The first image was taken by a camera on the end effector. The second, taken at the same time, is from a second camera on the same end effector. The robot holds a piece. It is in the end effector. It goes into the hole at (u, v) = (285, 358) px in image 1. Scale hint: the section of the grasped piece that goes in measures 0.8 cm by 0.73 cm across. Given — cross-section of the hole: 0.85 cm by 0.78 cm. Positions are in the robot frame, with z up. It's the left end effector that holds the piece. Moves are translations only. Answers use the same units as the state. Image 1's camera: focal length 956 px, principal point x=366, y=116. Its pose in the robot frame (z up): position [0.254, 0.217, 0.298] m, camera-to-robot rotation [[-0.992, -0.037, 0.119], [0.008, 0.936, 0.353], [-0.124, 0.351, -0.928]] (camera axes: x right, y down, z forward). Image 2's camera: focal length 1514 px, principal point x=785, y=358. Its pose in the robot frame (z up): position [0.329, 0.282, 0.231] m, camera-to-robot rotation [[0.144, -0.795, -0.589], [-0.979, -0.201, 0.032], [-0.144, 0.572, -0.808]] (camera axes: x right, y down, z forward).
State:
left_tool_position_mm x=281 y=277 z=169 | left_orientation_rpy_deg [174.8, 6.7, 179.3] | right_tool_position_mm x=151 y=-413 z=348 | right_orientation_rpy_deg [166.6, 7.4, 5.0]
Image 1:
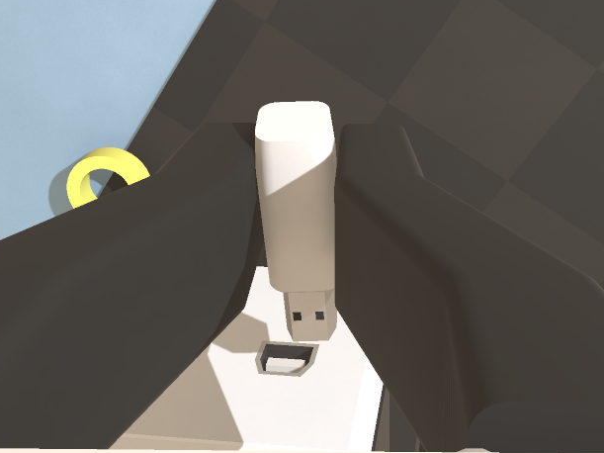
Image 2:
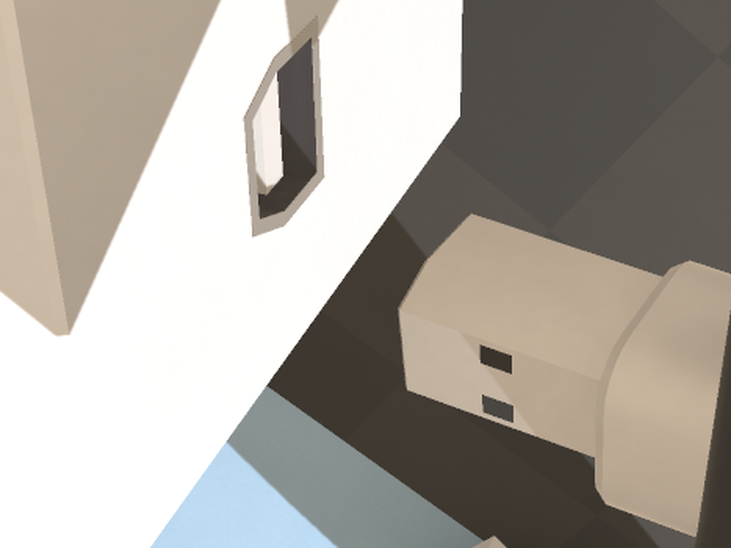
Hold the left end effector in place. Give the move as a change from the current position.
x=0 y=0 z=0
